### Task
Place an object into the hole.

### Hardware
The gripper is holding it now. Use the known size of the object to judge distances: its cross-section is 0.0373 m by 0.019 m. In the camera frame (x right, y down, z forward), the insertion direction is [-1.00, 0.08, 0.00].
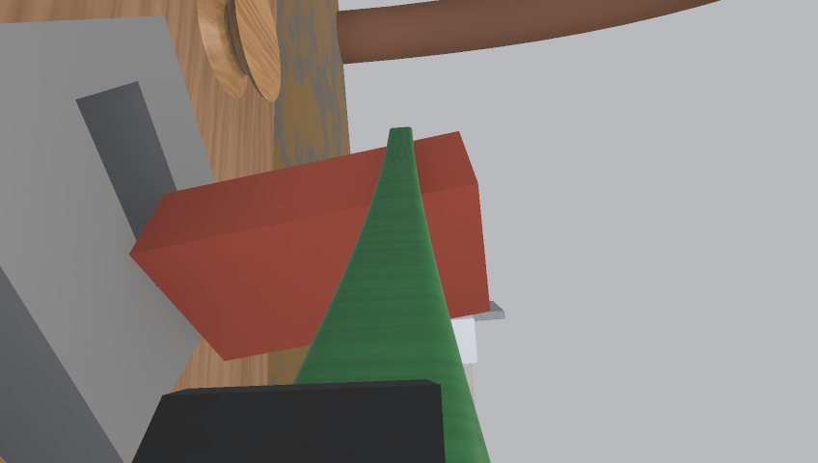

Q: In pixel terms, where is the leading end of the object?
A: [196, 281]
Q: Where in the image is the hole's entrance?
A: [147, 184]
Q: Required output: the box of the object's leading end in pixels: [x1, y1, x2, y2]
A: [128, 193, 240, 361]
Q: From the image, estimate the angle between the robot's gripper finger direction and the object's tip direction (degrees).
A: 95
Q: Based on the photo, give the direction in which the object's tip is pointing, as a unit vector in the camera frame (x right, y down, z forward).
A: [-0.98, 0.20, 0.06]
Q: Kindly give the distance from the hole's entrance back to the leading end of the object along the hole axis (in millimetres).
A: 3
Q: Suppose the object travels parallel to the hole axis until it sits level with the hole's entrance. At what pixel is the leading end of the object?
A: [183, 282]
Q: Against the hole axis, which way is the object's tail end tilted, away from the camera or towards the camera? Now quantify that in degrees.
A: 3° towards
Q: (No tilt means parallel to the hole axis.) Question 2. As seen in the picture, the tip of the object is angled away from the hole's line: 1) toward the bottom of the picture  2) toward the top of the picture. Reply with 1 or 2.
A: 1
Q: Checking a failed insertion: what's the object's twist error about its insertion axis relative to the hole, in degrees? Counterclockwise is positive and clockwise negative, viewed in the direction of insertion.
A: 13°
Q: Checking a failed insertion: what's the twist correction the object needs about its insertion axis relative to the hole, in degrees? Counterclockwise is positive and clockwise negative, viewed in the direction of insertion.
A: -13°
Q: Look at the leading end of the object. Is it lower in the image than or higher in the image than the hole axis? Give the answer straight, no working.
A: lower
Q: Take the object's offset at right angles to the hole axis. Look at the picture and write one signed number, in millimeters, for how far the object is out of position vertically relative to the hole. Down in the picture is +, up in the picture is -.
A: +22 mm
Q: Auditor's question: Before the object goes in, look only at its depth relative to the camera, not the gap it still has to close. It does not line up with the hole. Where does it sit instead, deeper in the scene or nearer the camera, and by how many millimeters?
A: Deeper in the scene, 10 mm
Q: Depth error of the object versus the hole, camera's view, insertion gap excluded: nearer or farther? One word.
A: farther
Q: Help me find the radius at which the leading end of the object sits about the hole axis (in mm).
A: 24
